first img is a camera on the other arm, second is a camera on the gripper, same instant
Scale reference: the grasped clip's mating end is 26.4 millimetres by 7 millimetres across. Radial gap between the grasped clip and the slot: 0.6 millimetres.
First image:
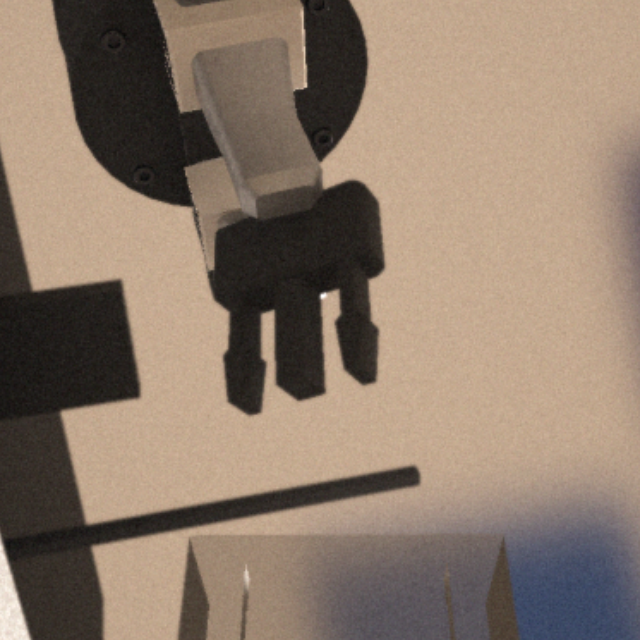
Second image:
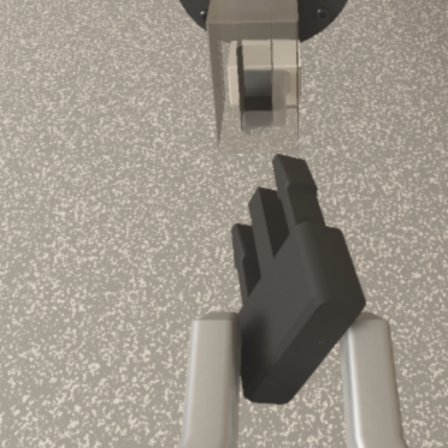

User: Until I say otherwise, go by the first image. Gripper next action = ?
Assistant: Swing the grasped clip's tail end 3 degrees right and 11 degrees farther from the camera, pivoting on its leading end. Turn it 27 degrees counterclockwise, as seen from its tail end. Shift the grasped clip 6.8 mm right and 3.0 mm farther from the camera. Then slide it straight in.

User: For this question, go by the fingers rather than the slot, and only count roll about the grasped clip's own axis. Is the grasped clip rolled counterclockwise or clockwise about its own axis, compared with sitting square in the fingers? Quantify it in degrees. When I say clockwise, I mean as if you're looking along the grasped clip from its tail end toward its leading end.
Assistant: Clockwise, 27 degrees
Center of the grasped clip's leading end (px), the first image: (300, 391)
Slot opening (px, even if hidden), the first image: (346, 569)
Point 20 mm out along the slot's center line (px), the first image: (343, 446)
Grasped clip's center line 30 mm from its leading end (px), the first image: (296, 237)
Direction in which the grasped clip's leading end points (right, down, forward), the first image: [0.03, 0.84, -0.54]
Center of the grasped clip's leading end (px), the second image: (267, 196)
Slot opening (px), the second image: (255, 92)
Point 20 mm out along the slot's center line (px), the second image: (252, 146)
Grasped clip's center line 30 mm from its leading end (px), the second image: (297, 329)
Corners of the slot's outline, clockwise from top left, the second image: (235, 45), (270, 45), (273, 135), (241, 135)
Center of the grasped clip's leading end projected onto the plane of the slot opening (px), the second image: (269, 113)
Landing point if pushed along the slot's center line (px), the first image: (297, 559)
